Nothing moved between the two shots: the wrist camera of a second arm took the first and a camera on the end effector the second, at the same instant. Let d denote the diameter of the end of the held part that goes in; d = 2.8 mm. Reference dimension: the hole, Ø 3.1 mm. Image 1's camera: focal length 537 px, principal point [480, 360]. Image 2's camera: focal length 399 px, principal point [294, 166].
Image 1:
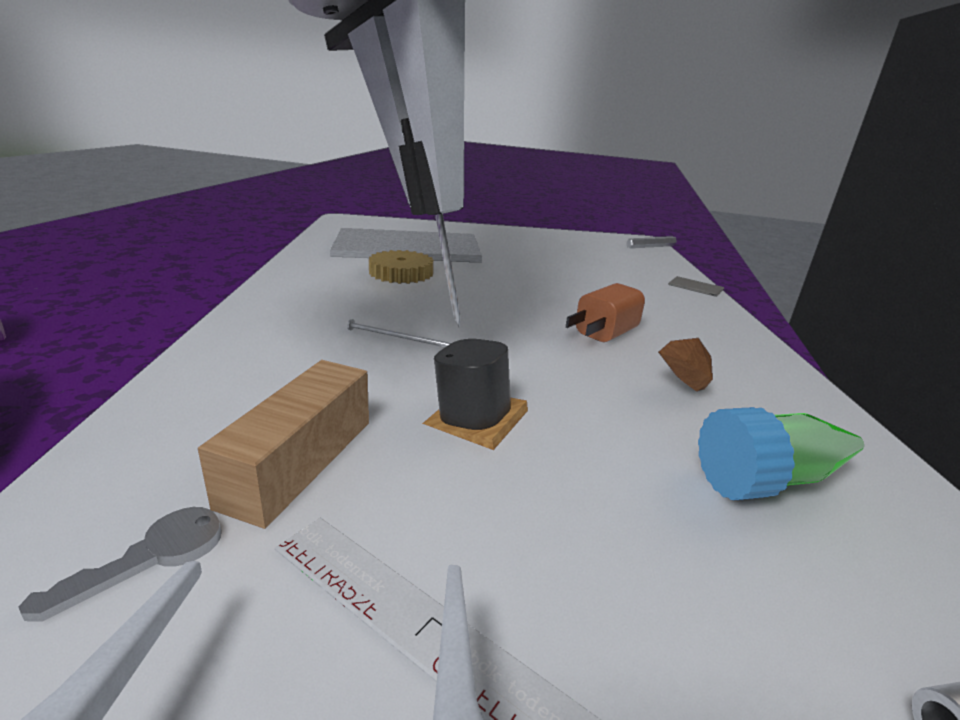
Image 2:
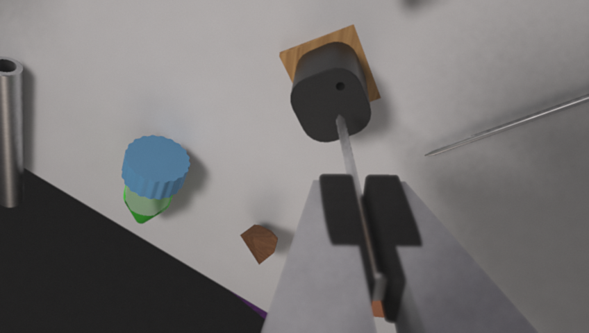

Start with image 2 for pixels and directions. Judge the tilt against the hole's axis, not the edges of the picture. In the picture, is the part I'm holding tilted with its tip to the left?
Yes
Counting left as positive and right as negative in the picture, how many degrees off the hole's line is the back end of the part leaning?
-5°
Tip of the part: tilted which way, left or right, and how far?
5° to the left
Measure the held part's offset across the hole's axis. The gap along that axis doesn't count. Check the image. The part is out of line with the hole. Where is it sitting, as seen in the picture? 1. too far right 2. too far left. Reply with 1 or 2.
2
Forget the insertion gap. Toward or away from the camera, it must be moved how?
Toward the camera
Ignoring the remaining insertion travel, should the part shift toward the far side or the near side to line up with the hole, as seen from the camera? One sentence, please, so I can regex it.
It should shift toward the near side.
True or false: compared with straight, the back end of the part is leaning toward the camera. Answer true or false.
true
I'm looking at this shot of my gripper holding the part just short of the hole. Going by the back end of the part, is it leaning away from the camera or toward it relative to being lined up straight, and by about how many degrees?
Toward the camera, 3°
